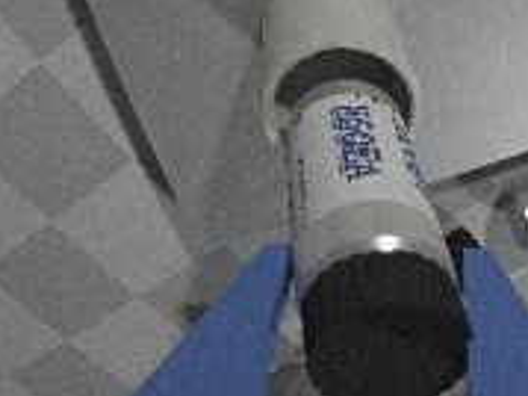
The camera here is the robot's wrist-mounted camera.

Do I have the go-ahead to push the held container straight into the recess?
Yes. It's lined up and straight, so push it straight in.
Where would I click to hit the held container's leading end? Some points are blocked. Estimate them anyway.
(343, 127)
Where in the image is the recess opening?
(342, 114)
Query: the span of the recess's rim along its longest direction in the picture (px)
138 px
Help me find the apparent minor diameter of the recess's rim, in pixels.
120 px
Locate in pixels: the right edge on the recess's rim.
(410, 101)
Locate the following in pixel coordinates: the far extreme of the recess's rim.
(352, 170)
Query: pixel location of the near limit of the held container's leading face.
(336, 84)
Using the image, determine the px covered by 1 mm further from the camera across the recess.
3.8
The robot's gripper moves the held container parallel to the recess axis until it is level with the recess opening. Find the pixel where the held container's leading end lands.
(342, 120)
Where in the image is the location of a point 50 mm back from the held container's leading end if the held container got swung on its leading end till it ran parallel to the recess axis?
(373, 274)
